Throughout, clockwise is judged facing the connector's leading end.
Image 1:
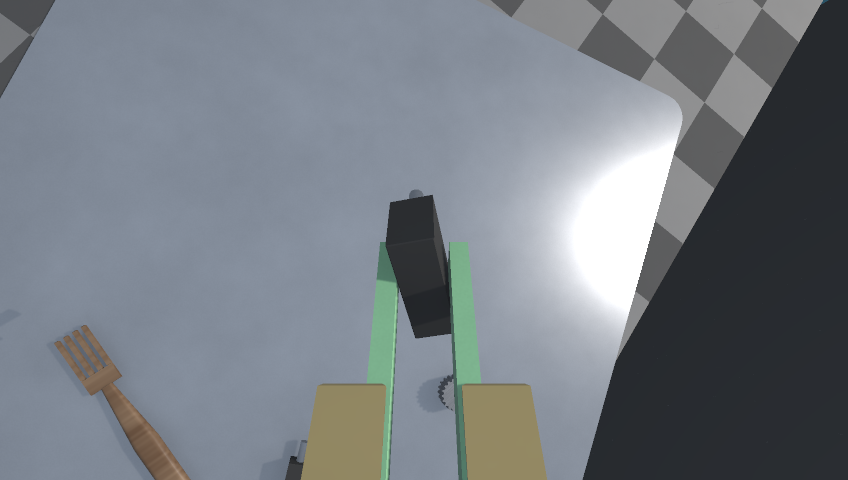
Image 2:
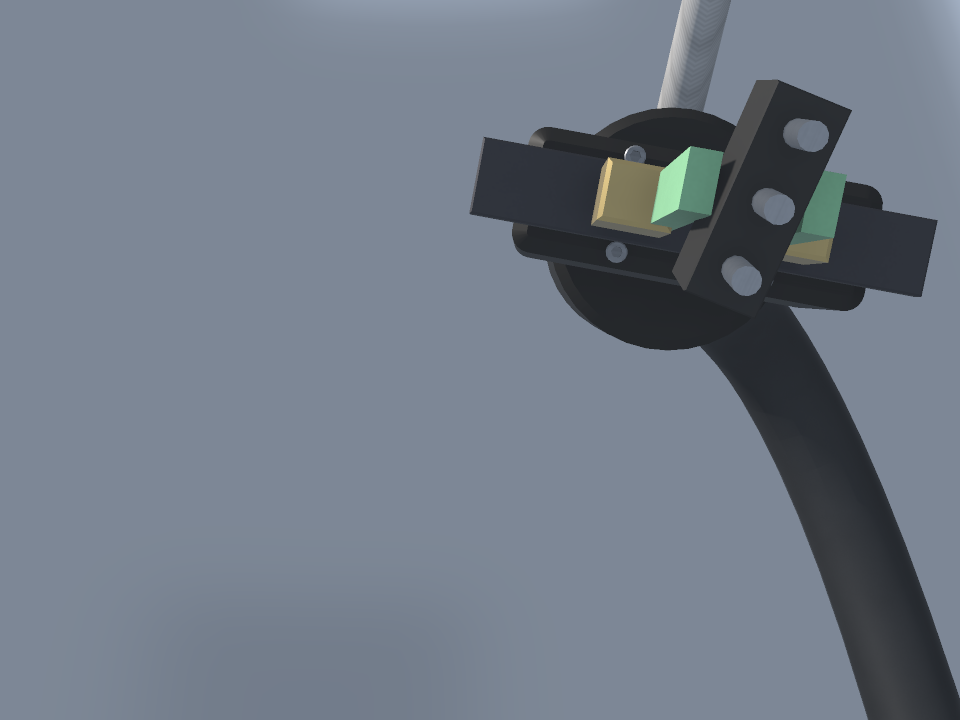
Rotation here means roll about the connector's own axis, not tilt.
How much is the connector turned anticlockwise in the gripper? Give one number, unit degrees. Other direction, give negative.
-11.6
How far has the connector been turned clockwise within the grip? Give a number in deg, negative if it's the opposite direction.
11.6
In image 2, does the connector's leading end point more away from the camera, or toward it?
toward
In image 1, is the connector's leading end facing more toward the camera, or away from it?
away
